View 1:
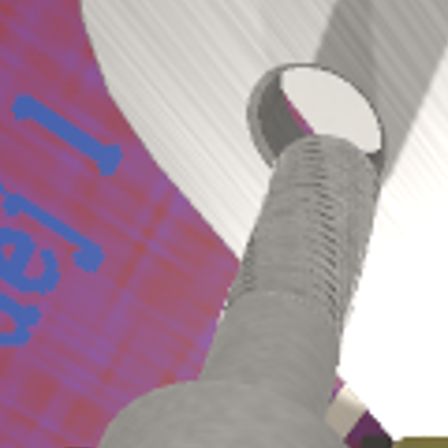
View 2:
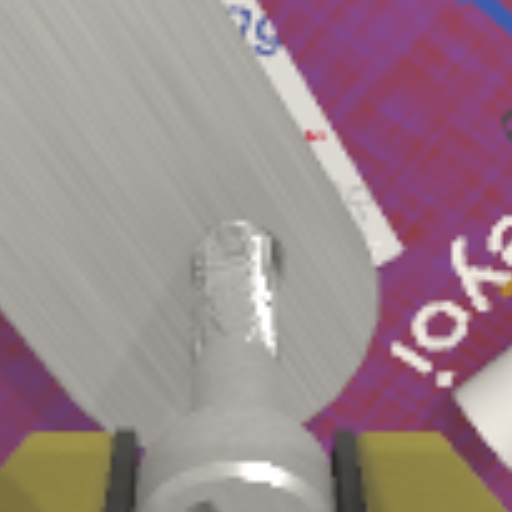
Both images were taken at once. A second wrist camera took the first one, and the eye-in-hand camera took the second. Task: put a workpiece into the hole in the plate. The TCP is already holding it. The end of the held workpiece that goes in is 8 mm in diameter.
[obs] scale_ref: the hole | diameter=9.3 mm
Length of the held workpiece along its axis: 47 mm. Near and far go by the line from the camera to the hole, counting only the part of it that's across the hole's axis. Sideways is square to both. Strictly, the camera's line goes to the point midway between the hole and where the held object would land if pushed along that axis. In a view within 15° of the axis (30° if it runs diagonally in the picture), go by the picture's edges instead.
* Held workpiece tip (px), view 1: [328, 181]
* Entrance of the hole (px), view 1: [317, 132]
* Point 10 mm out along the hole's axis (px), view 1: [272, 195]
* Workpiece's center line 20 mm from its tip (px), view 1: [287, 319]
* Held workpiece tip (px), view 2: [235, 251]
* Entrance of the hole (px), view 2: [239, 268]
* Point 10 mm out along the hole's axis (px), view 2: [256, 313]
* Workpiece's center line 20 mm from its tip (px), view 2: [235, 352]
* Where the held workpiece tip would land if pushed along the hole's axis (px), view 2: [232, 244]
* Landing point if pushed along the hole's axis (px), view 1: [335, 171]

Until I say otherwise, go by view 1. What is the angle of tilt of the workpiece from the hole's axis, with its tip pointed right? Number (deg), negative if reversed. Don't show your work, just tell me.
-7.1

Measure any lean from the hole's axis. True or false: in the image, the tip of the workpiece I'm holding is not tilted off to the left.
False

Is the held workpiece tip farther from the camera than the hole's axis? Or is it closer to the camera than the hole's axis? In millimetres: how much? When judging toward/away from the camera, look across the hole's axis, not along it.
2 mm farther

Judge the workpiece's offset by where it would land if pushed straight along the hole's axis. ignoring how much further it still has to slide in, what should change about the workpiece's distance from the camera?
make it closer

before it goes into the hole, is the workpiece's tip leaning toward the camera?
no

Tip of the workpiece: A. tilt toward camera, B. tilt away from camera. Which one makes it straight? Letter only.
A
